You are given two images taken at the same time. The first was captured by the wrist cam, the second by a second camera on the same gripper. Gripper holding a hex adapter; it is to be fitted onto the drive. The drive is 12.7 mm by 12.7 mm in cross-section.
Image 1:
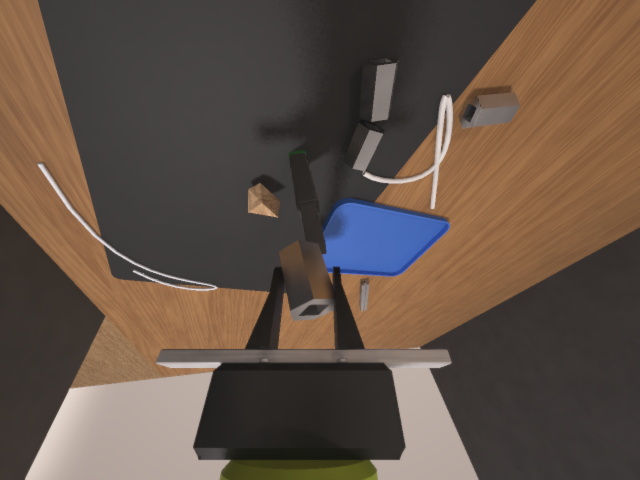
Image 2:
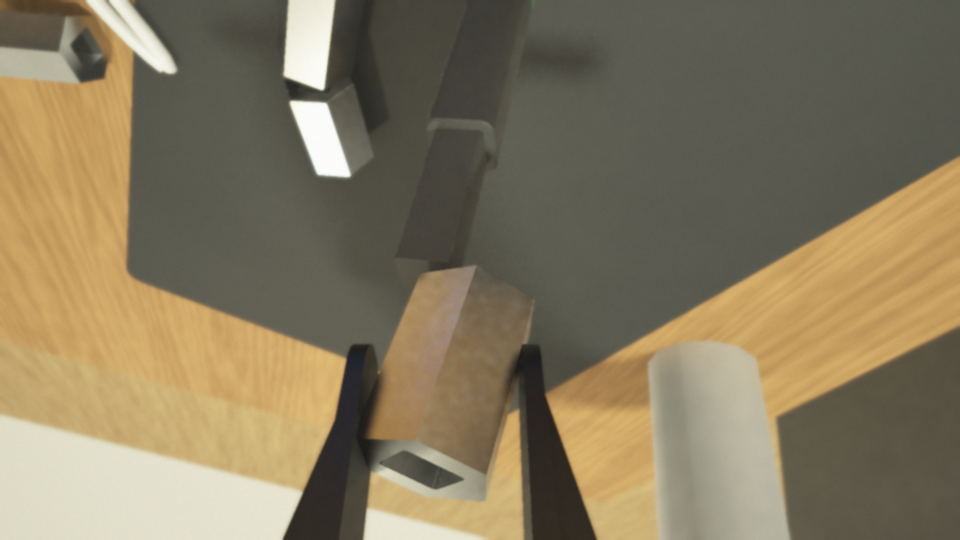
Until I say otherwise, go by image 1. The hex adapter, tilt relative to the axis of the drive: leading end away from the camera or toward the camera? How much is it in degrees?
toward, 2°
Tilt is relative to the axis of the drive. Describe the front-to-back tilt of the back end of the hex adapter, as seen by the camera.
Leaning away from the camera
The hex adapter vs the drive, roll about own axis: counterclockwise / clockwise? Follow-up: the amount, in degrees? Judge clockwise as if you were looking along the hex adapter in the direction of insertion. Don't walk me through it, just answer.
clockwise, 35°
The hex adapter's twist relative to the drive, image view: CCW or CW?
CW
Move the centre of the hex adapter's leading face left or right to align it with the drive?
right
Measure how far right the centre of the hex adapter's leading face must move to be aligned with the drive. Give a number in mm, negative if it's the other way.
+12.0
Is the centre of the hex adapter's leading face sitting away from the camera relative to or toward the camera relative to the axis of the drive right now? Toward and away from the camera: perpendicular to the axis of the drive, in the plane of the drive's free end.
toward
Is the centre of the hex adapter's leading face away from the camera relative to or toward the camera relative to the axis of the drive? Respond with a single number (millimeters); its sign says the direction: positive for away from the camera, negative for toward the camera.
-3.5
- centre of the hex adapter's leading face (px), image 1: (299, 253)
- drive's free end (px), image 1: (316, 249)
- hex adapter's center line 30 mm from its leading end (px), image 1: (310, 295)
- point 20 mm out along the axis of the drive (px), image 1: (322, 274)
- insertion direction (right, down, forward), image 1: [-0.17, -0.74, 0.65]
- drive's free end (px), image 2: (426, 276)
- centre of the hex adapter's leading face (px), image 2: (476, 304)
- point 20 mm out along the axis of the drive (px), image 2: (404, 355)
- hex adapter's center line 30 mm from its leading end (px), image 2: (435, 426)
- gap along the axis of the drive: 3.6 mm
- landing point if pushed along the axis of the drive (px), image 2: (479, 291)
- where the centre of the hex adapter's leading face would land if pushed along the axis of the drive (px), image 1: (298, 249)
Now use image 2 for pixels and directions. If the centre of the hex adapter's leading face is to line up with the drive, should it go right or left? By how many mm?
left, 12.4 mm
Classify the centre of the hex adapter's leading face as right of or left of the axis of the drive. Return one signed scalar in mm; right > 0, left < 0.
+12.4
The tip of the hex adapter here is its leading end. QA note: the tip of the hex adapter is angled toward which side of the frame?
Right
